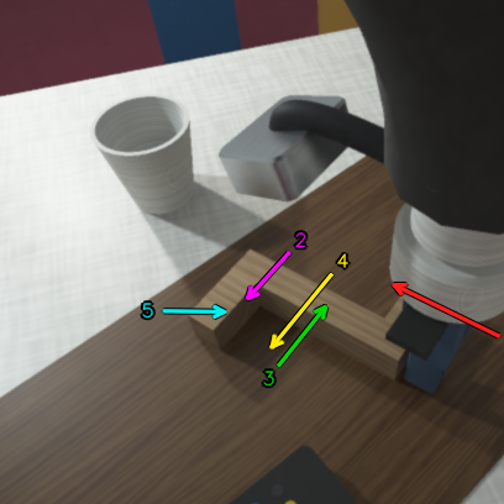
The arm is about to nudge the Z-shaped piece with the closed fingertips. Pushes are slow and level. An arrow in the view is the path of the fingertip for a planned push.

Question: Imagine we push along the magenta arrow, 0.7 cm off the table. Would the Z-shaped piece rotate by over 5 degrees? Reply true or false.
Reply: true
